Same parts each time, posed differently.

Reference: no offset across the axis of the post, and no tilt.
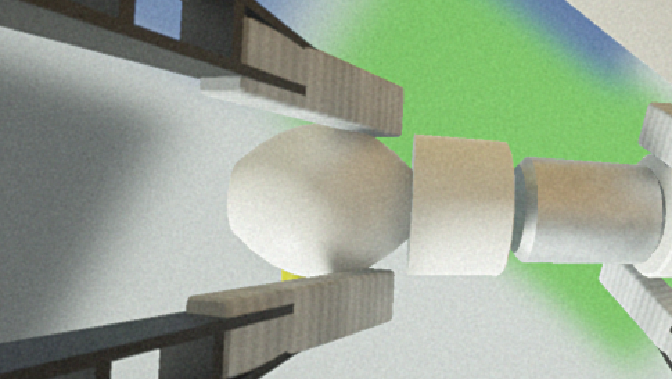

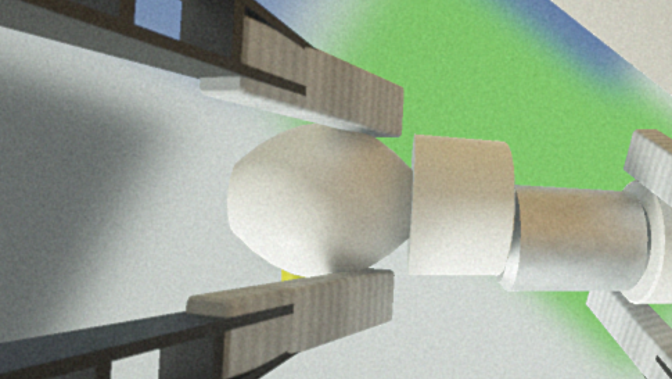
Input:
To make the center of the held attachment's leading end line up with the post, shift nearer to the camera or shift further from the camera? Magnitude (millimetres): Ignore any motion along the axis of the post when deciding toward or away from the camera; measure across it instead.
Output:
further, 0.6 mm
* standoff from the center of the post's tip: 0.1 mm

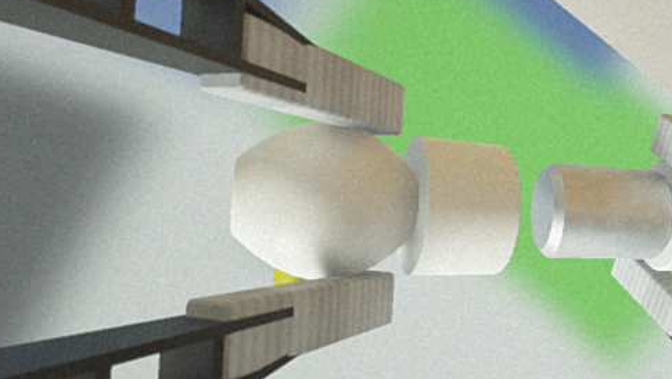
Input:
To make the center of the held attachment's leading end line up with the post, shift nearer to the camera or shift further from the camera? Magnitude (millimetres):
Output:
further, 6.2 mm
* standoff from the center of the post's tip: 13.0 mm

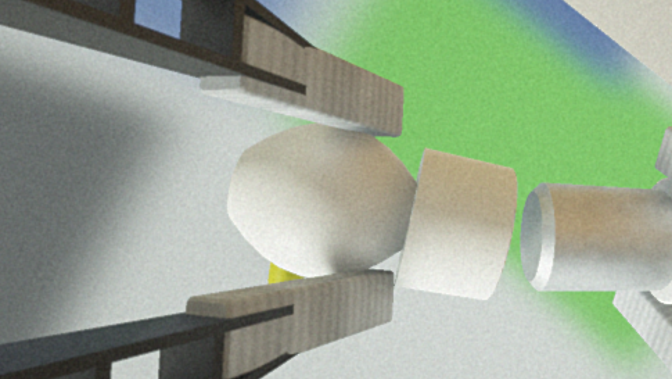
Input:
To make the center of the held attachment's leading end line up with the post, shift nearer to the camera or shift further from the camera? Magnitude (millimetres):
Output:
nearer, 3.5 mm
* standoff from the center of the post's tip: 6.5 mm

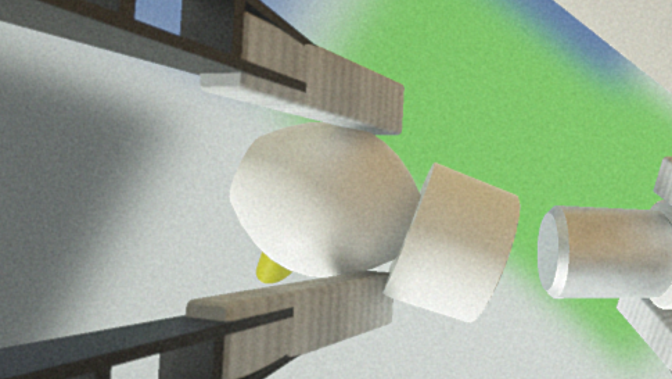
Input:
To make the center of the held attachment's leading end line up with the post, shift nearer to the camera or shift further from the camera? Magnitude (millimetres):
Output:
further, 14.0 mm
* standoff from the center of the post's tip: 16.5 mm
